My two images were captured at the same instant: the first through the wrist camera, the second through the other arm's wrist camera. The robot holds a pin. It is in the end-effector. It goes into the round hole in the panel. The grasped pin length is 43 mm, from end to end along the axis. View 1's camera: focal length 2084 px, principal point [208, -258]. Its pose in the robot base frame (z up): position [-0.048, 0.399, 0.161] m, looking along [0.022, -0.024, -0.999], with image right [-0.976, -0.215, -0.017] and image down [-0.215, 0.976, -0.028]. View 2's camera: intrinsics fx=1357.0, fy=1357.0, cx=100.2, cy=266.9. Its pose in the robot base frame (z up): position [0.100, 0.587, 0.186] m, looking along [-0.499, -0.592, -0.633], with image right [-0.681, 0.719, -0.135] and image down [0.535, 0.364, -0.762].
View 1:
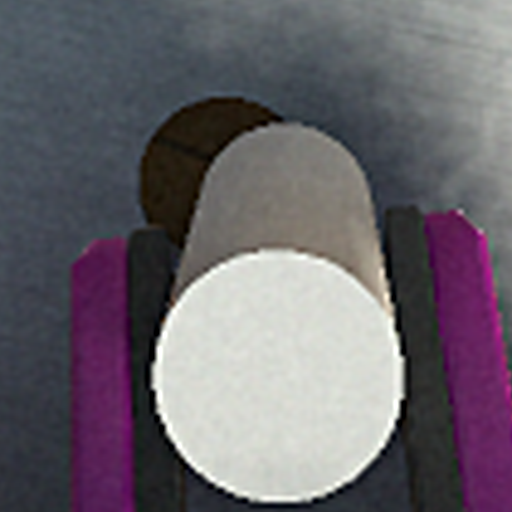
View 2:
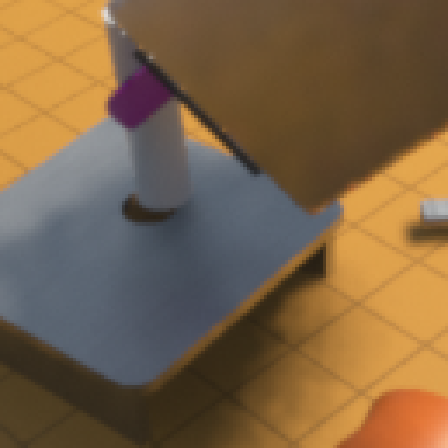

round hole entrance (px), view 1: [224, 184]
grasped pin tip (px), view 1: [285, 210]
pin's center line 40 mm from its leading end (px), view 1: [278, 358]
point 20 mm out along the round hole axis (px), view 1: [221, 247]
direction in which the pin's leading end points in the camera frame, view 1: [0.04, 0.05, 1.00]
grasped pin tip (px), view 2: [165, 192]
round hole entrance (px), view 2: [149, 206]
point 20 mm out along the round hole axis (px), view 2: [137, 125]
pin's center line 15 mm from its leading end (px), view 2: [154, 133]
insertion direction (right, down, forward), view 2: [0.14, 0.76, 0.63]
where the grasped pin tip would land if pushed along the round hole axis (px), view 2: [165, 196]
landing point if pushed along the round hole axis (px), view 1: [285, 207]

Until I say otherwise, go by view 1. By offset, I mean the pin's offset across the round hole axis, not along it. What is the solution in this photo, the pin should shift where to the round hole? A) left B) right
A

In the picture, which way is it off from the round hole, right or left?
right

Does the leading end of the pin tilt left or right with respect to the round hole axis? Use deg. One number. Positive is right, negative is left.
2

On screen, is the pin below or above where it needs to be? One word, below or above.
below

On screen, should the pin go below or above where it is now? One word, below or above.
above
